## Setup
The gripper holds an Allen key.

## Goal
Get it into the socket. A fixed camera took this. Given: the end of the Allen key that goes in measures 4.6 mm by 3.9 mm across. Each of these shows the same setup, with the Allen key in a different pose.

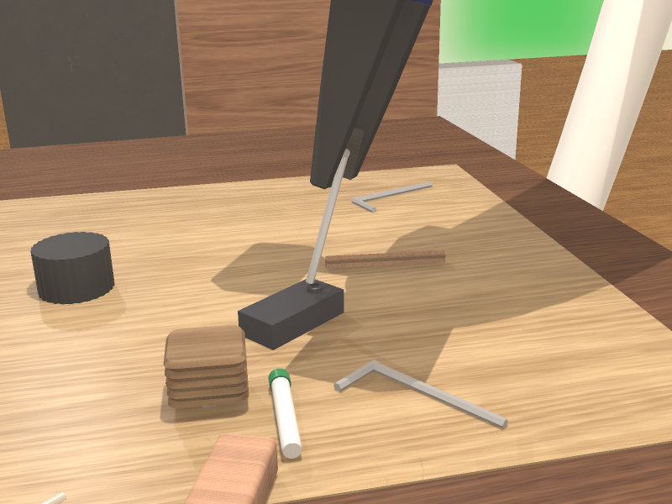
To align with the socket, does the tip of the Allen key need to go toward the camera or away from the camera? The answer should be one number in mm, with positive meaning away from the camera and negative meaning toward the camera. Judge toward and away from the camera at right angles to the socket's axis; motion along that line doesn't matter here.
2.3

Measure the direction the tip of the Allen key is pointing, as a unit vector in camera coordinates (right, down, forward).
[-0.25, 0.92, 0.31]

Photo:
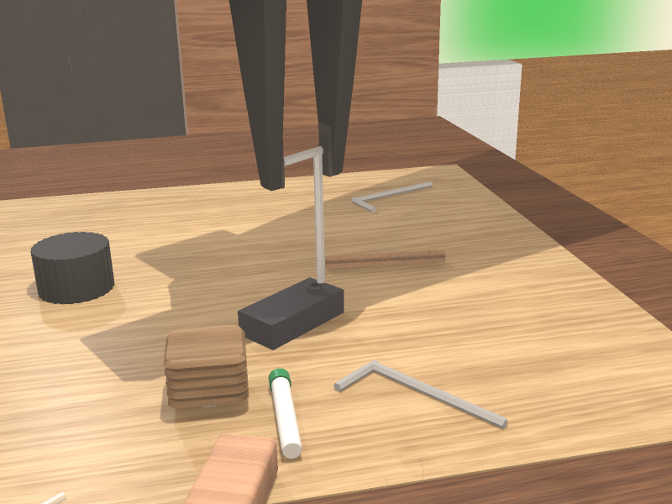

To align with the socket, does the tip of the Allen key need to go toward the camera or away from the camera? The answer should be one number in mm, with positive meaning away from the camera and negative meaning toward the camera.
-0.1

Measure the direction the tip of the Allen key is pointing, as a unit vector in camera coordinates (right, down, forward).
[0.02, 0.92, 0.38]

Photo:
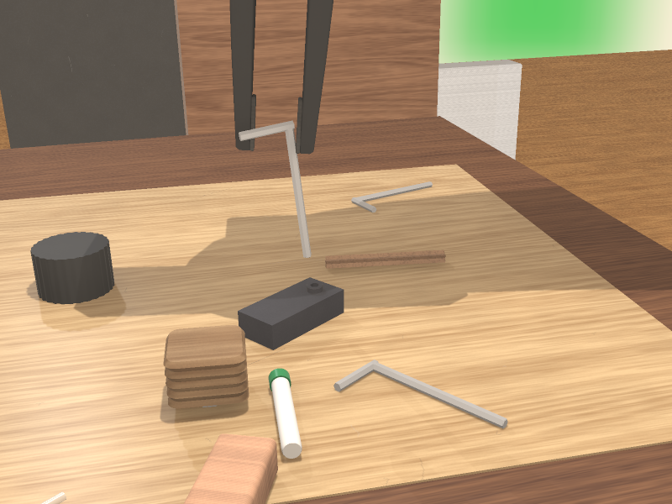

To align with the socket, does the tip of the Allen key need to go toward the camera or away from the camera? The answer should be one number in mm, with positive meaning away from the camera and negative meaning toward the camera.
-3.1

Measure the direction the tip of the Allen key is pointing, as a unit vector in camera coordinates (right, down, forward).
[0.11, 0.90, 0.43]

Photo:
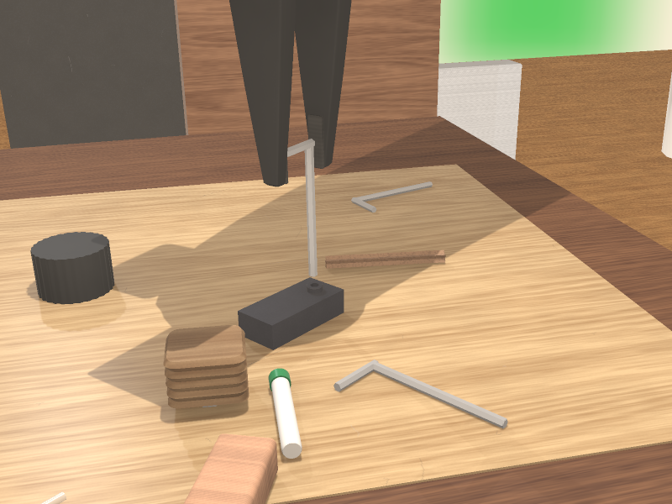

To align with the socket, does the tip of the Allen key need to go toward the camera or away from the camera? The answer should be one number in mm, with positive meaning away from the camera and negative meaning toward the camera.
1.2

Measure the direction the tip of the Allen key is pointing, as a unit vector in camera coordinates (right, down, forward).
[0.02, 0.92, 0.40]

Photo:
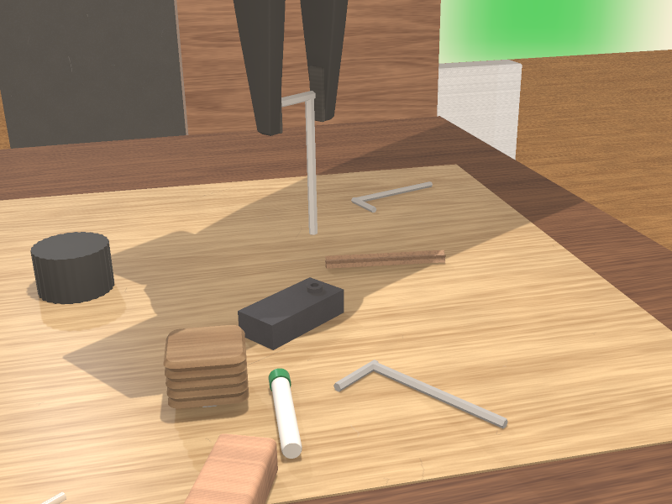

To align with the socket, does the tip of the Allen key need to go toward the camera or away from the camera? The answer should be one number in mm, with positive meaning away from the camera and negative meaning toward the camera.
0.0

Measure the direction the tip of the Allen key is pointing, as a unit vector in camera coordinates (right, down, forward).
[0.02, 0.92, 0.38]
